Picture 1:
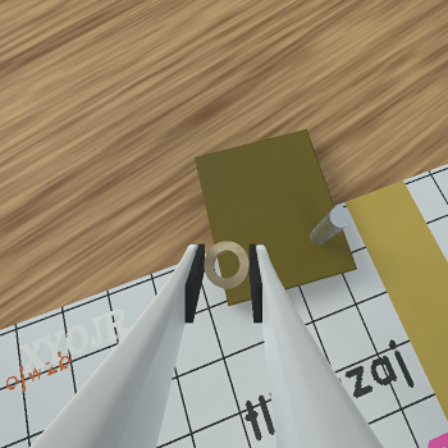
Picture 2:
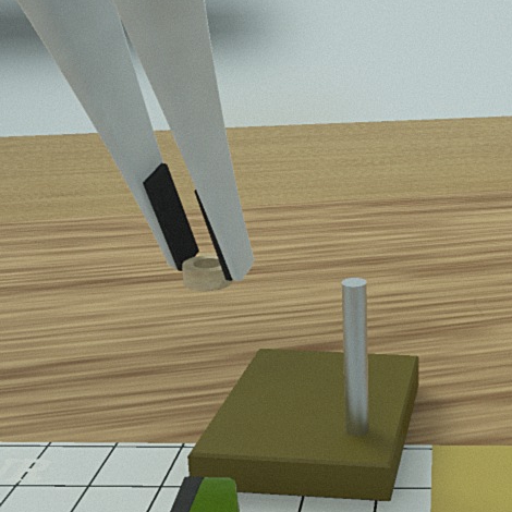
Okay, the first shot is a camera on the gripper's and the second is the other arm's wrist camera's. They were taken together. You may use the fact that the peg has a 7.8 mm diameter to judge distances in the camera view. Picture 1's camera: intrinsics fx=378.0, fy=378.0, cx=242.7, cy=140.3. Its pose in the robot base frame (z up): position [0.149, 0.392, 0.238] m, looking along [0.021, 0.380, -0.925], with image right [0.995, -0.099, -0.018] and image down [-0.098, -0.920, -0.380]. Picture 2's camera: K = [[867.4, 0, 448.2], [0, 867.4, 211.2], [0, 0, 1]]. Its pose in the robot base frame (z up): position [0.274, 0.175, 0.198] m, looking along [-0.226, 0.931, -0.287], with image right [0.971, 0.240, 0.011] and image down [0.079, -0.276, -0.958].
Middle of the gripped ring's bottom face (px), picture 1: (227, 265)
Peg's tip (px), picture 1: (340, 216)
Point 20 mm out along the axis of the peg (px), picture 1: (354, 204)
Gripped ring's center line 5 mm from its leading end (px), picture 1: (226, 264)
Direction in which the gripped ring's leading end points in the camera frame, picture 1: [0.00, 0.39, 0.92]
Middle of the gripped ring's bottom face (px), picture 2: (209, 282)
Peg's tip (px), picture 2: (354, 282)
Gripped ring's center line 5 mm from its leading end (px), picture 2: (208, 267)
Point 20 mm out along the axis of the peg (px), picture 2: (352, 221)
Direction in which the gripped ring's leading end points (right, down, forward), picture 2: [-0.03, 0.96, 0.29]
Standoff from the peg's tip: 0.3 mm
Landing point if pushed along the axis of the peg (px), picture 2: (209, 283)
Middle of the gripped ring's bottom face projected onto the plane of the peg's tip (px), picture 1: (227, 265)
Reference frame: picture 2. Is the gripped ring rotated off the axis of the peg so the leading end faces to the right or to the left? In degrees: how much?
Left, 1°
